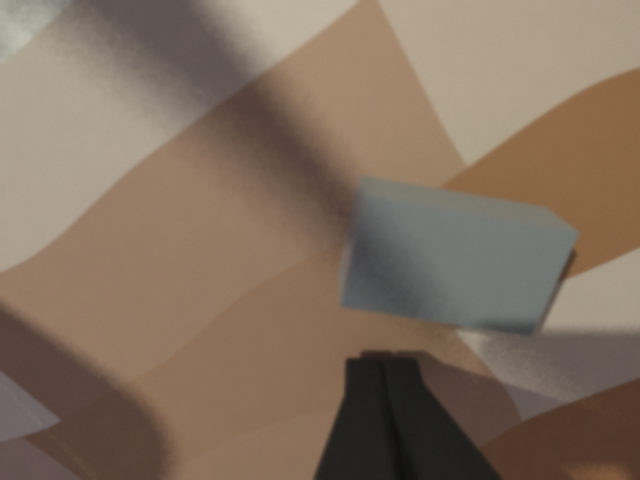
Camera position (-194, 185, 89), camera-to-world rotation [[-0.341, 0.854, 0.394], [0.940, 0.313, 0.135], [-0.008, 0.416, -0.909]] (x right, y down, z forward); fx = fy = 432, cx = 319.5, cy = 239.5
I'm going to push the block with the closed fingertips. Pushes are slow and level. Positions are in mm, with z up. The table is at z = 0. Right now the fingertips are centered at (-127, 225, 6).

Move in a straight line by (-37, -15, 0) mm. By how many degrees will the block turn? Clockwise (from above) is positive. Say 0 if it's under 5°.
40
